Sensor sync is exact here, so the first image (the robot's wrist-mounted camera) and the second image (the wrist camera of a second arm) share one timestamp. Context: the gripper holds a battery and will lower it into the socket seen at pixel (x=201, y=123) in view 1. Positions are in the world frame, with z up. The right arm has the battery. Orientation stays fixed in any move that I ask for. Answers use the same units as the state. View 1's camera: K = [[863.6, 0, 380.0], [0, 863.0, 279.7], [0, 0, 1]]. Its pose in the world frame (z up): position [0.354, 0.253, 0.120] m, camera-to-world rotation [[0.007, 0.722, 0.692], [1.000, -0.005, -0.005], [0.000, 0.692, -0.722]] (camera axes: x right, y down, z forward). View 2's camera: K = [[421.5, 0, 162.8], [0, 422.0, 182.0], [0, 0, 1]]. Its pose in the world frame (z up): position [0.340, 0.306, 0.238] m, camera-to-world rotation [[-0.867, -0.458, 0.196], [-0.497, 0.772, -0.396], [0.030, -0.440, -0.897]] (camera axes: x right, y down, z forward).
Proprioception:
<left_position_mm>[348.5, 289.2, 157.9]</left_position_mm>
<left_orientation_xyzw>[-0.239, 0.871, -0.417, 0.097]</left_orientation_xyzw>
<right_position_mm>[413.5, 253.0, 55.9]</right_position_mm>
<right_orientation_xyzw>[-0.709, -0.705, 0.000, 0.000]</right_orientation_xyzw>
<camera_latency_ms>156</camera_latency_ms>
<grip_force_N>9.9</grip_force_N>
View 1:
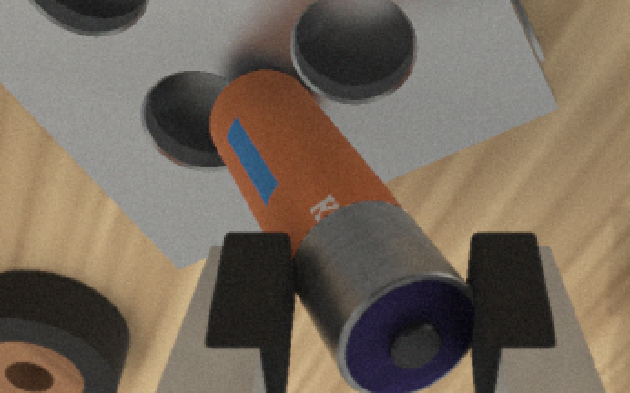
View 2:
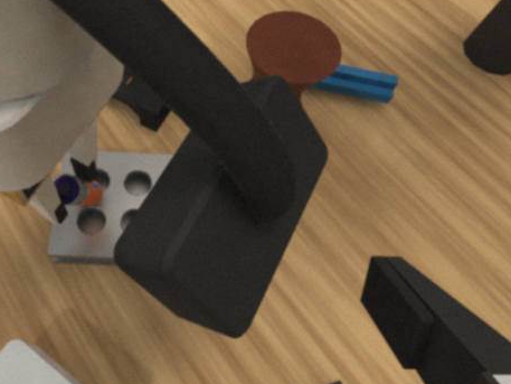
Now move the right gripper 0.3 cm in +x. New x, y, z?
[416.5, 253.0, 55.9]
